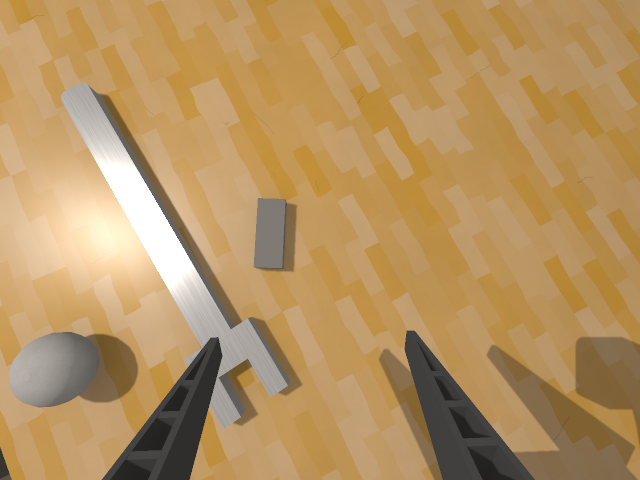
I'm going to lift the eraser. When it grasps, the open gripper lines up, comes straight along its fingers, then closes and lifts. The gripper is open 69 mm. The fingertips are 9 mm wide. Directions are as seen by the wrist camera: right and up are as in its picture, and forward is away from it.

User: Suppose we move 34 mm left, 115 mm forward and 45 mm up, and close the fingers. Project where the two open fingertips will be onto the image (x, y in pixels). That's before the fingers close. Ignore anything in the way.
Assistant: (222, 232) and (317, 229)

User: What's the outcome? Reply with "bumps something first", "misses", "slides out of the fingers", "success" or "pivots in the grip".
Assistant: success
